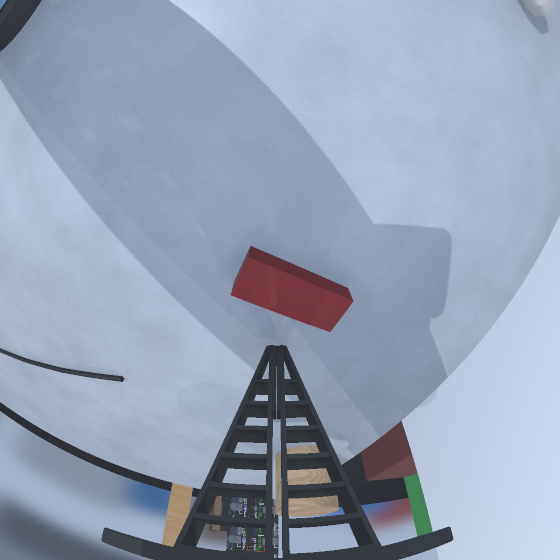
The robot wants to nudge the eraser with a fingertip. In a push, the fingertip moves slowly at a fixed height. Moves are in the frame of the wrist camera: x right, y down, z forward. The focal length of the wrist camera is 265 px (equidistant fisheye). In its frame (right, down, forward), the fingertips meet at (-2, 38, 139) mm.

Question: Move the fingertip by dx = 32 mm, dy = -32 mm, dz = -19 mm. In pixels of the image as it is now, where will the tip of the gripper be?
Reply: (346, 292)

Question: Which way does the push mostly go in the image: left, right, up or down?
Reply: right

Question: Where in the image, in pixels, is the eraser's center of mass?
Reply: (292, 291)

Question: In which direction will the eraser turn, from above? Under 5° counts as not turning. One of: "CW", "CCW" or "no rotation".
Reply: CCW

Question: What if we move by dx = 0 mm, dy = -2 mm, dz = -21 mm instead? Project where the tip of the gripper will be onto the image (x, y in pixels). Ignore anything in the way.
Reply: (275, 358)

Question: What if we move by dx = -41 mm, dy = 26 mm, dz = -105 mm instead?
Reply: (109, 533)

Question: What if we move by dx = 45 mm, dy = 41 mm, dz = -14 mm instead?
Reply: (358, 425)

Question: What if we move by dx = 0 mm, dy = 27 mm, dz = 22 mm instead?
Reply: (277, 382)
